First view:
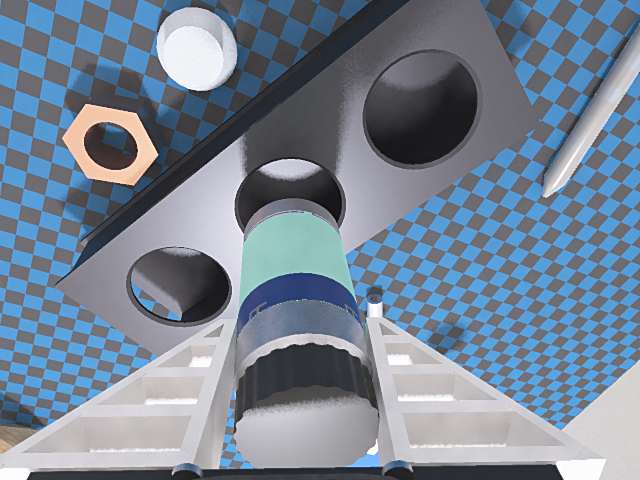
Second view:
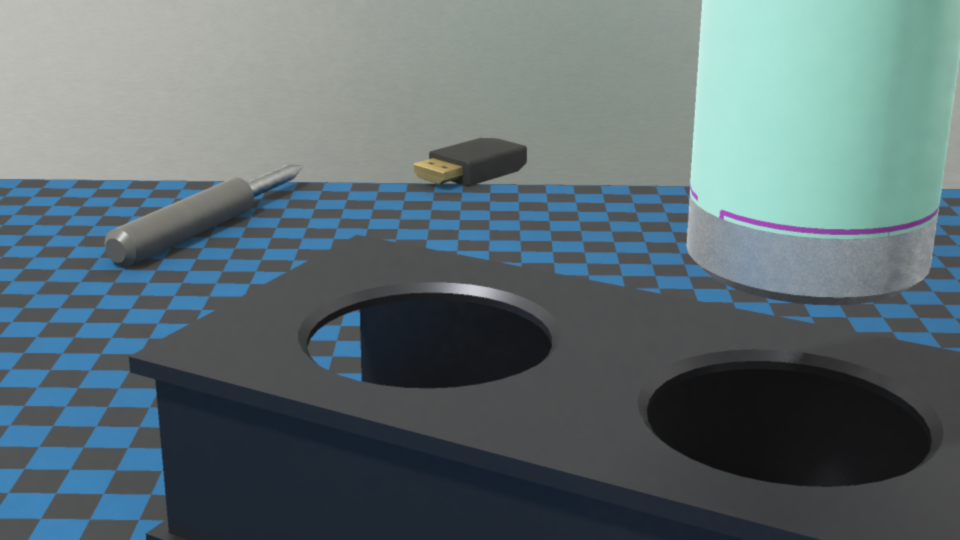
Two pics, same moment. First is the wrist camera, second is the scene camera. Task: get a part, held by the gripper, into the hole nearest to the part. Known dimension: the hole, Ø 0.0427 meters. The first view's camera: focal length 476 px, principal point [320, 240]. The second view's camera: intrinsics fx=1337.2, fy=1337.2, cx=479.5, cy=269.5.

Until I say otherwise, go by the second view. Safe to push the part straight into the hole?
Yes. It's lined up and straight, so push it straight in.
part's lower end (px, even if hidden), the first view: [291, 237]
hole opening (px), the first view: [290, 209]
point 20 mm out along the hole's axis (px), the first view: [293, 235]
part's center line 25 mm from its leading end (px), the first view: [295, 280]
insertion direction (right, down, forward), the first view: [-0.10, -0.55, 0.83]
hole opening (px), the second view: [787, 410]
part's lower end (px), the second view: [805, 265]
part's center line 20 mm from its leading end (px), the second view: [818, 133]
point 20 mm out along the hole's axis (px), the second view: [799, 289]
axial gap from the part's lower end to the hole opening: 23.5 mm
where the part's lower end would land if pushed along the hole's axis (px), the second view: [790, 407]
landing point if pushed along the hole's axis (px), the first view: [289, 206]
